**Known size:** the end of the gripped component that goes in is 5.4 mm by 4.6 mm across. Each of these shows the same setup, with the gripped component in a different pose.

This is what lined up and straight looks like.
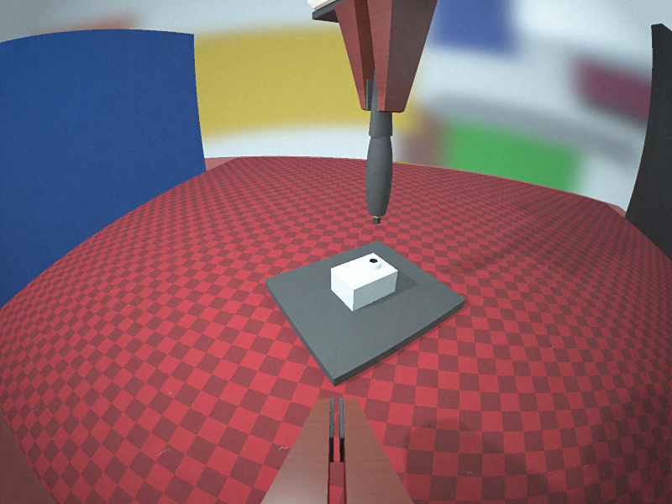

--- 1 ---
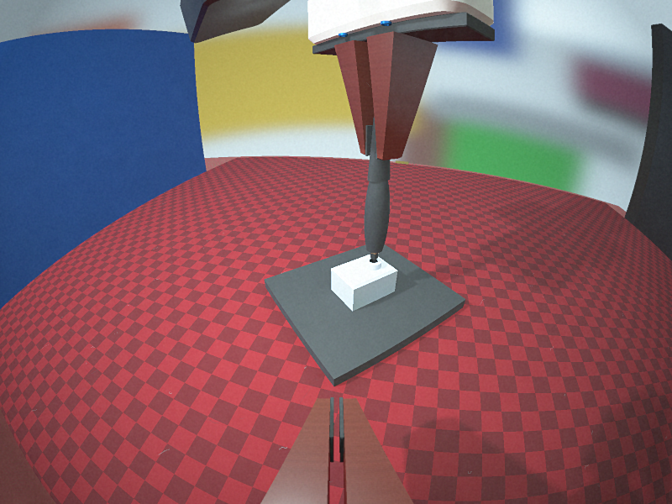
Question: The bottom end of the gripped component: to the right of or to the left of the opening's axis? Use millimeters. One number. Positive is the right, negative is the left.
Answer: +0.1

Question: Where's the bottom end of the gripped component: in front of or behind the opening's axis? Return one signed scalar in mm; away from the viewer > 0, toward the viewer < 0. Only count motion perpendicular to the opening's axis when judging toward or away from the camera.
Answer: 0.0

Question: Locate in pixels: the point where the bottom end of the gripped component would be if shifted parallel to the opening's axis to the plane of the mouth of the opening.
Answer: [373, 260]

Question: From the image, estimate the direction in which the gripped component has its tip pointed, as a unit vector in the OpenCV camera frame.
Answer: [0.01, 0.85, 0.53]

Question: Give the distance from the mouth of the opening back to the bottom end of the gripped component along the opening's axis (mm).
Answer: 2.4

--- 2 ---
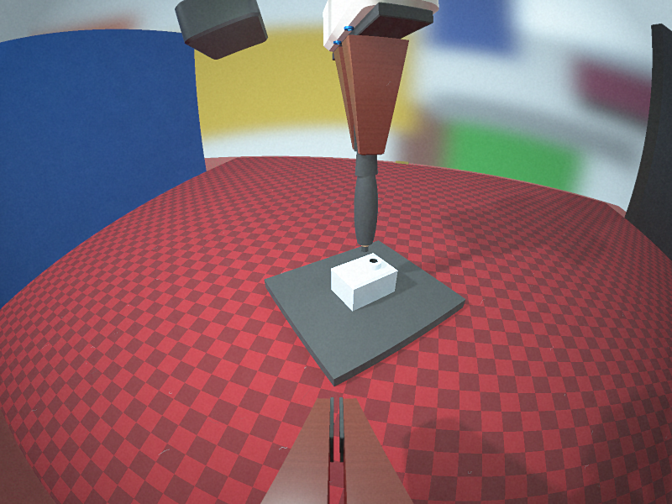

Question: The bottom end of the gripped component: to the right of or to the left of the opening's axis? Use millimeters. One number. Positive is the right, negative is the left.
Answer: -6.2

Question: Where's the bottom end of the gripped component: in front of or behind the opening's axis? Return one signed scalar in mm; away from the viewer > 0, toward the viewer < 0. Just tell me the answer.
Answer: +8.0

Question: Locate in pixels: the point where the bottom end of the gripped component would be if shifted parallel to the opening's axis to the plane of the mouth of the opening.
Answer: [364, 253]

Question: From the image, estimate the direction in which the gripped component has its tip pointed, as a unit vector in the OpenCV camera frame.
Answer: [0.02, 0.86, 0.50]

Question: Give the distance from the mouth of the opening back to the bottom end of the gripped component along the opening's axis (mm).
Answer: 2.5
